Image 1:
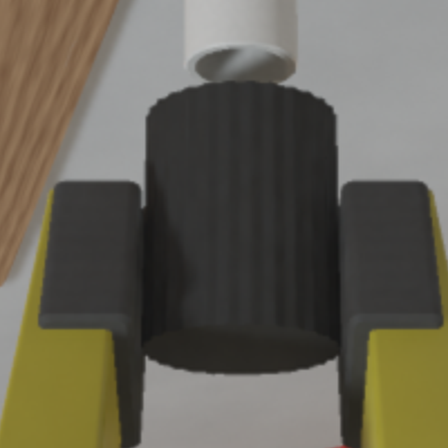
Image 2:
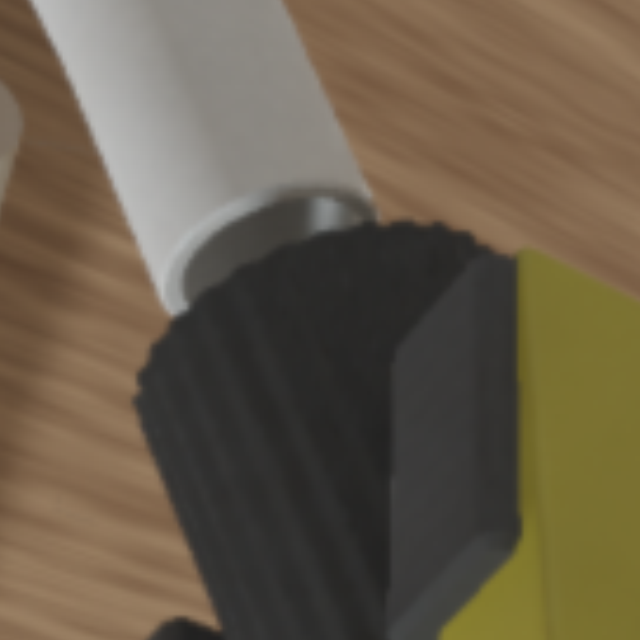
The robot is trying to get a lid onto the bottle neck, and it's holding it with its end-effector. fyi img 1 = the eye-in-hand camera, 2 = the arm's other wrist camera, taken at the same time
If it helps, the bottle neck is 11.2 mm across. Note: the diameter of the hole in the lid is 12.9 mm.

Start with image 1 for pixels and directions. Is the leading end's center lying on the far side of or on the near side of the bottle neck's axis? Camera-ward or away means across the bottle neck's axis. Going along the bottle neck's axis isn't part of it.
far side

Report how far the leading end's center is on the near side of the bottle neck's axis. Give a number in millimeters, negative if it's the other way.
-0.7
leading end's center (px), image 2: (321, 345)
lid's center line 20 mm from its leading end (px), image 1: (241, 318)
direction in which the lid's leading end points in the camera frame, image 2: [-0.36, -0.79, 0.50]
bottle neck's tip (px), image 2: (272, 260)
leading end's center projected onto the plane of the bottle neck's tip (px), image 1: (241, 70)
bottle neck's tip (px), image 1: (241, 67)
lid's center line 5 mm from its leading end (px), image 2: (358, 430)
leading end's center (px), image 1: (241, 119)
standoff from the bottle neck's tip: 5.2 mm
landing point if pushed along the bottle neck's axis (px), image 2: (283, 260)
